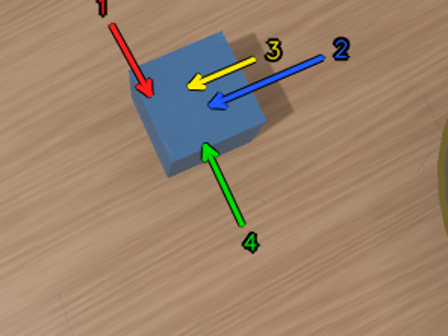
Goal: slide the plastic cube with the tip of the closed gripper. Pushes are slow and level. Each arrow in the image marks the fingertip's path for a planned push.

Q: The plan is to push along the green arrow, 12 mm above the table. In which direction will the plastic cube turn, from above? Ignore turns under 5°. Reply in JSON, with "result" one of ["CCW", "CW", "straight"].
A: {"result": "straight"}
